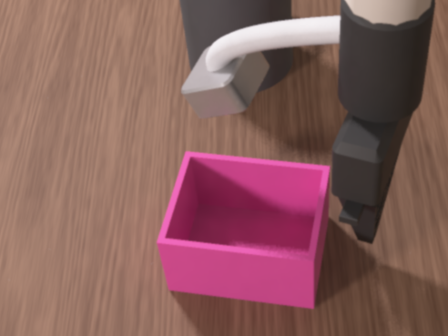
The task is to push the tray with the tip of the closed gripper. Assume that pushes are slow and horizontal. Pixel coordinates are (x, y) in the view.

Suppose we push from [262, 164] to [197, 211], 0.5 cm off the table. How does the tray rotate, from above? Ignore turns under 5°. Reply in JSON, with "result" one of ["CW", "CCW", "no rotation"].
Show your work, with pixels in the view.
In the view, it goes mostly left.
The center of mass is at [249, 233]. Projected to the push's height, it's at [250, 248].
The push's line passes above the center of mass.
Pushing left, above the center of mass, turns it counterclockwise.
Answer: {"result": "CCW"}
